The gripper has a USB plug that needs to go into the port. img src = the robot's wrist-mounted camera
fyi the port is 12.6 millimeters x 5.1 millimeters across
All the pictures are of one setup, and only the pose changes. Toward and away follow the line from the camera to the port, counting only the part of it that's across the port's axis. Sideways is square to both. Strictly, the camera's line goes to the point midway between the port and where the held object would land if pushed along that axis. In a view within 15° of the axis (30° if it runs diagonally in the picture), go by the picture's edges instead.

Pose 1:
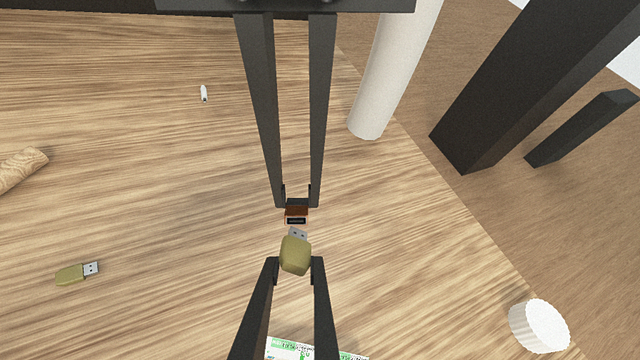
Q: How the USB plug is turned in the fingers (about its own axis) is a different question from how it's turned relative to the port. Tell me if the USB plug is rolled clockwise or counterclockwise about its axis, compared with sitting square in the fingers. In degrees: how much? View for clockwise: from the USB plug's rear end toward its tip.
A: Clockwise, 25 degrees

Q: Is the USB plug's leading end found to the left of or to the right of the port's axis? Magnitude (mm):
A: Right, 1.7 mm

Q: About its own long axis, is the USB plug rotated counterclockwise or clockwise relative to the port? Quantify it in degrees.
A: Clockwise, 25 degrees

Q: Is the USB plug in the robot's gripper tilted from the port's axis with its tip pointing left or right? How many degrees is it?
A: Right, 1 degree

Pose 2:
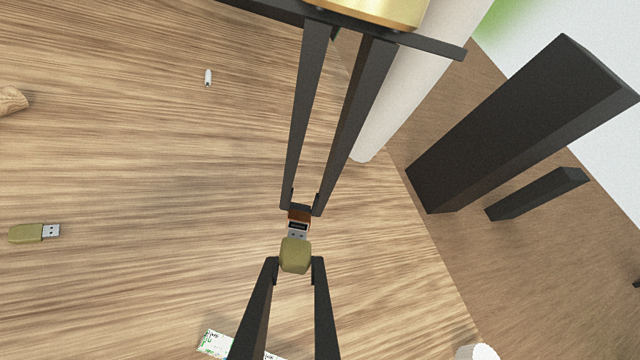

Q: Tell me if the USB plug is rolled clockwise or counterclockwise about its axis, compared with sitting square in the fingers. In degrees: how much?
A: Clockwise, 13 degrees

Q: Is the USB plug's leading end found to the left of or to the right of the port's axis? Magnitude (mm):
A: Left, 0.2 mm

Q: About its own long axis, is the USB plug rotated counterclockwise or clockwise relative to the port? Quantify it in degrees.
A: Counterclockwise, 1 degree

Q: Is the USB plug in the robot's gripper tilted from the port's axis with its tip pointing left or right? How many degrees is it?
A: 0 degrees

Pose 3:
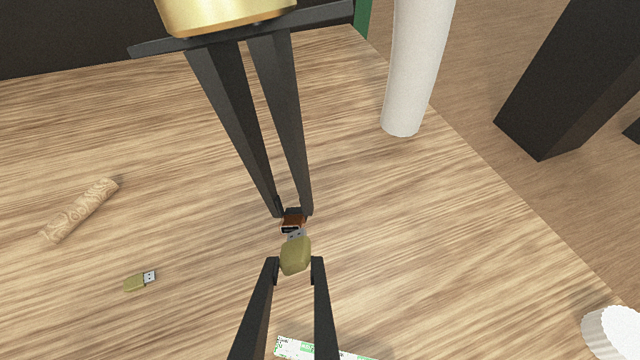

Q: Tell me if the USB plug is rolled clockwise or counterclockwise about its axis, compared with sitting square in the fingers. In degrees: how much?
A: Counterclockwise, 24 degrees

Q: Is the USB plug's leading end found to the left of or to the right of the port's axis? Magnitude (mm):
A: Right, 5.1 mm

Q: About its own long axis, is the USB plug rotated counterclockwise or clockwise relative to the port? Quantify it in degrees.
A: Counterclockwise, 15 degrees

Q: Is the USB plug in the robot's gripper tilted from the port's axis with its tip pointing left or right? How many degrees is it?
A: Left, 8 degrees

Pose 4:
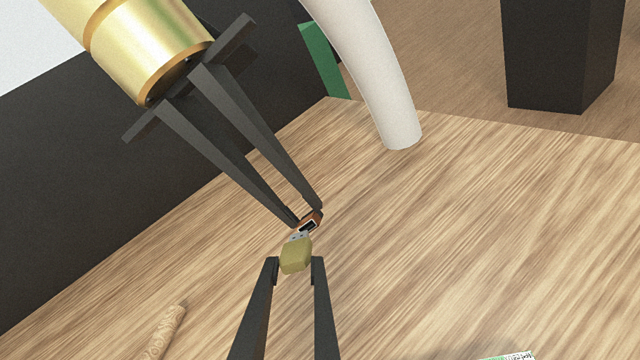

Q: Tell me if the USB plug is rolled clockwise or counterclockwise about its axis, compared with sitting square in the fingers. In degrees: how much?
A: Counterclockwise, 20 degrees

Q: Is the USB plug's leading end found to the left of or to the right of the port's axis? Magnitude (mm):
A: Left, 2.0 mm

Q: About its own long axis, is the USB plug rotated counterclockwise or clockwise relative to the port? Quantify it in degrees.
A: Clockwise, 19 degrees

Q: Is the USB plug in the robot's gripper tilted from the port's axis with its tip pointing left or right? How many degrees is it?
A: Left, 8 degrees

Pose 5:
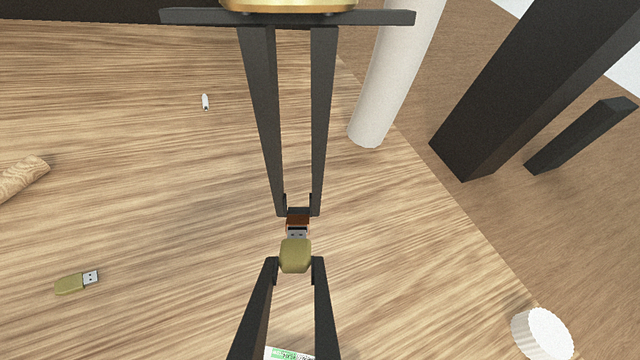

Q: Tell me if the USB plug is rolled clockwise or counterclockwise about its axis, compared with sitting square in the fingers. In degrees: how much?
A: 0 degrees

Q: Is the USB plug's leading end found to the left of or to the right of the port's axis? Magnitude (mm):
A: 0.0 mm

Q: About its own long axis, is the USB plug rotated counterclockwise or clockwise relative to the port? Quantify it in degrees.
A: 0 degrees

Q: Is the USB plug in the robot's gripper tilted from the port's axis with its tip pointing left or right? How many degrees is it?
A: 0 degrees

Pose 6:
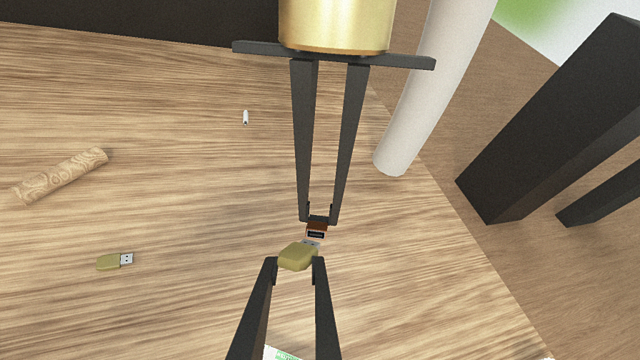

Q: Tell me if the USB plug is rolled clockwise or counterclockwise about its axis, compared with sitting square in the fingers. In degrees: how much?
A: Clockwise, 7 degrees

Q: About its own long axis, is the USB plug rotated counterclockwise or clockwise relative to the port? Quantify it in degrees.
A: Counterclockwise, 1 degree

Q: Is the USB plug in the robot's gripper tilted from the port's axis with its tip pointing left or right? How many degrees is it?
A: Right, 17 degrees

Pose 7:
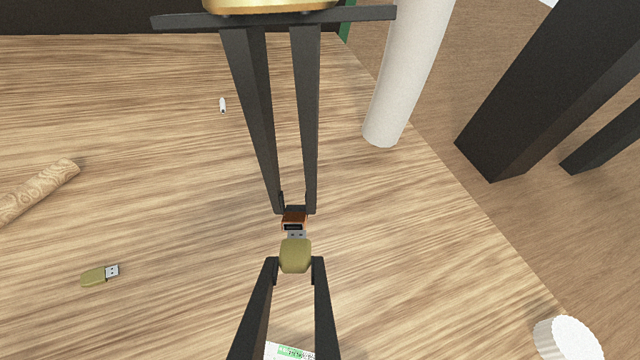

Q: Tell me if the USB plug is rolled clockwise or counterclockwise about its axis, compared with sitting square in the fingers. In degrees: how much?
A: 0 degrees

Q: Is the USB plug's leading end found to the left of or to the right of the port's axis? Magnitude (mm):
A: Right, 3.5 mm

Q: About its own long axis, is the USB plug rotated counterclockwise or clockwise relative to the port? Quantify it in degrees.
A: Clockwise, 2 degrees

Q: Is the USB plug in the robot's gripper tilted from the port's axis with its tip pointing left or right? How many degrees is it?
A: Left, 4 degrees

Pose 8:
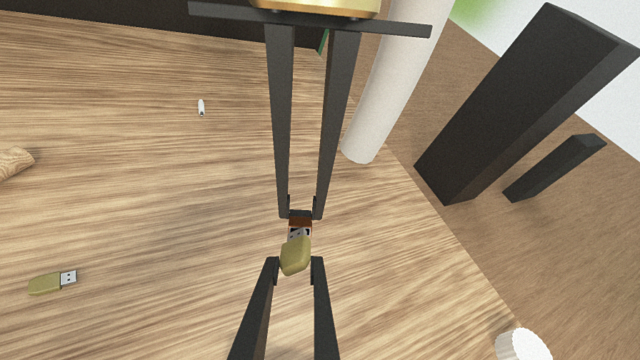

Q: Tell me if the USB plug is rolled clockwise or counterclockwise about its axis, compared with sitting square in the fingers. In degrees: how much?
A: Counterclockwise, 27 degrees

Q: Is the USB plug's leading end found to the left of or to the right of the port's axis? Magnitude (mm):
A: Left, 1.8 mm

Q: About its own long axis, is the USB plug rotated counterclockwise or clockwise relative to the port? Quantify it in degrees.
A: Counterclockwise, 31 degrees

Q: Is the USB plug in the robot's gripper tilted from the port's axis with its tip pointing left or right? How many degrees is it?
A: Right, 1 degree
